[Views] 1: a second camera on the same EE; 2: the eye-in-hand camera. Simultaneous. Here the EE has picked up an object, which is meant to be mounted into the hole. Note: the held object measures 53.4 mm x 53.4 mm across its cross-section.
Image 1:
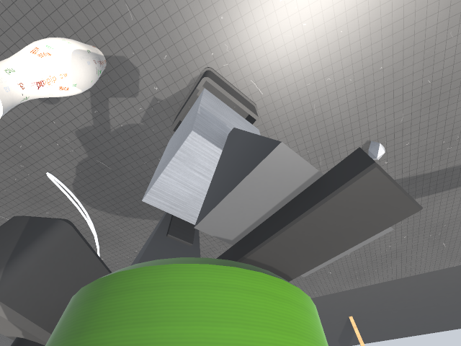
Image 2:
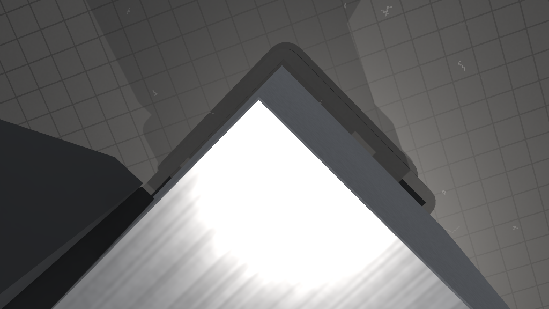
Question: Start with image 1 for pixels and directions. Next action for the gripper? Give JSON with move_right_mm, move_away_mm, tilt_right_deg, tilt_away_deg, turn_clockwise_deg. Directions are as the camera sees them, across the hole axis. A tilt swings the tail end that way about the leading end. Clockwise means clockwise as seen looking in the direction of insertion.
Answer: {"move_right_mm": -0.2, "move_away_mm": 0.1, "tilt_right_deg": 0, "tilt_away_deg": 0, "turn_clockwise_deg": 0}
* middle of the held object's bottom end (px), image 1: (213, 135)
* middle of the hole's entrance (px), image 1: (214, 125)
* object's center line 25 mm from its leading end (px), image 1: (212, 150)
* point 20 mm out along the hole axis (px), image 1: (213, 135)
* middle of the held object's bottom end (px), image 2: (282, 228)
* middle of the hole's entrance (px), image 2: (284, 201)
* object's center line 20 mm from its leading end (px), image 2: (279, 263)
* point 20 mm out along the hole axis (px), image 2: (282, 227)
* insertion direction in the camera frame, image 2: [0.04, -0.21, 0.98]
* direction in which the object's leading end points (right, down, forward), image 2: [0.04, -0.21, 0.98]
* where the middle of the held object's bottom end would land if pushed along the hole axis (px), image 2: (284, 202)
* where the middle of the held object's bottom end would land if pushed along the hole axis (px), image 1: (214, 125)
